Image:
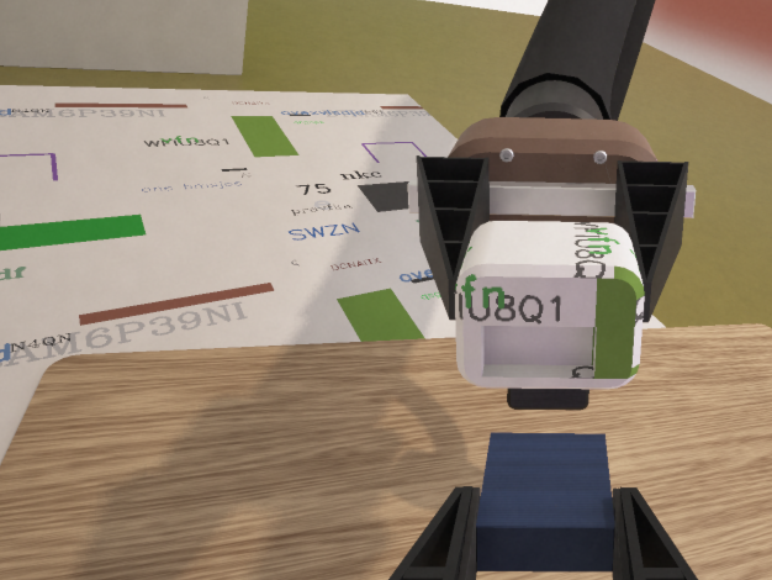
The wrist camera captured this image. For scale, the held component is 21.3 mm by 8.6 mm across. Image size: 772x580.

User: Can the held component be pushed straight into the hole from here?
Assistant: No. Swing the held component's rear end 2° farther from the camera, pivoting on its leading end. Move the held component 3 mm left and 2 mm closer to the camera. Then guide it straight in.
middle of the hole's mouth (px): (538, 352)
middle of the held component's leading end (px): (547, 452)
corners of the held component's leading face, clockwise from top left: (490, 431), (605, 433), (603, 472), (490, 471)
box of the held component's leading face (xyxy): [490, 431, 605, 472]
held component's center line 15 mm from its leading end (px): (545, 518)
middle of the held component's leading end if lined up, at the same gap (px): (534, 441)
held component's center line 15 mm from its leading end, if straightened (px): (546, 521)
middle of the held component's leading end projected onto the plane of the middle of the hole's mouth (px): (549, 361)
